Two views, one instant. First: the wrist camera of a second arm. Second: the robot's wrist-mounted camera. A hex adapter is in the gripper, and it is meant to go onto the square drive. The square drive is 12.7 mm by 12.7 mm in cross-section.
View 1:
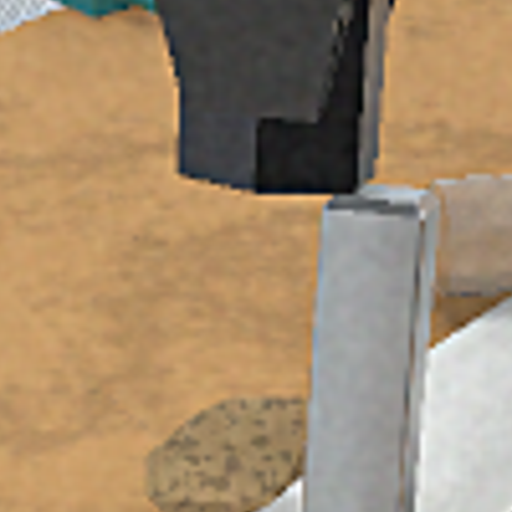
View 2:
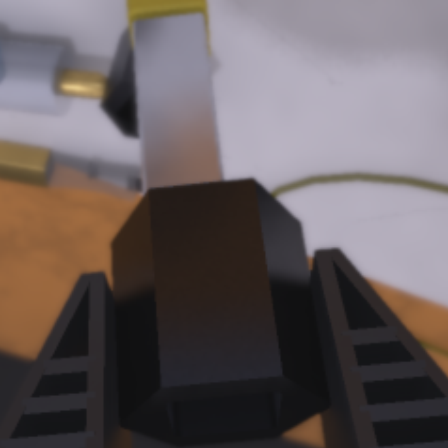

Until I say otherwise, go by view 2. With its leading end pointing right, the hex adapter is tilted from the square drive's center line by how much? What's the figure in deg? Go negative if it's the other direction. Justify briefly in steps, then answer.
Leading end at [205, 230]
20 mm back along its center line: [219, 366]
If it were straight, that would be at [219, 366]
The difference has a component of 0.0 px left
At about 8.15 px/mm, that's 0.0 / 8.15 = 0.0 mm
Its tail end leans asin(0.0 / 20) = 0° that way
Final answer: 0
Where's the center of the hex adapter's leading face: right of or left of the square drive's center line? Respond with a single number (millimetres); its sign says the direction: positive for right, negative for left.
2.5
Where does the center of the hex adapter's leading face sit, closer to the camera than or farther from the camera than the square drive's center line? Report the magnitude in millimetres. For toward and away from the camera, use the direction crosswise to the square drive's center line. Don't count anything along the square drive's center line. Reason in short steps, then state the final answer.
View 2: leading end at [205, 230], square drive at [192, 280]
View 1: leading end at [277, 176], square drive at [382, 192]
Let g be the gap along the axis, d the offset away from view 2's camera, and s the offset to the right in view 2
s ≈ 2.5 mm
In view 2 it looks -6.6 mm out along the axis: 0.87 g + 0.49 d - 0.01 s = -6.6
In view 1 it looks -13.1 mm across the axis (right is positive): 0.98 d + 0.17 s = -13.1
Solving: g = 0.2 mm, d = -13.8 mm
Final answer: Closer, 13.8 mm
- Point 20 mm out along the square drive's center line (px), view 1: [395, 25]
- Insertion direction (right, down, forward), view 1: [-0.06, 0.95, 0.31]
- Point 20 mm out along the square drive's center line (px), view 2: [204, 405]
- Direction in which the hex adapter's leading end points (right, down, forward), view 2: [-0.07, -0.88, 0.47]
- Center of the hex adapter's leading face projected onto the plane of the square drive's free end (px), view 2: [205, 229]
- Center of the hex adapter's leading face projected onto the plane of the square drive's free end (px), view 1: [277, 177]
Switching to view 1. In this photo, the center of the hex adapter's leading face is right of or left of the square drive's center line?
Left
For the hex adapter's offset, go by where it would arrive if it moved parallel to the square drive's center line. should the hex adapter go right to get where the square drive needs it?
yes
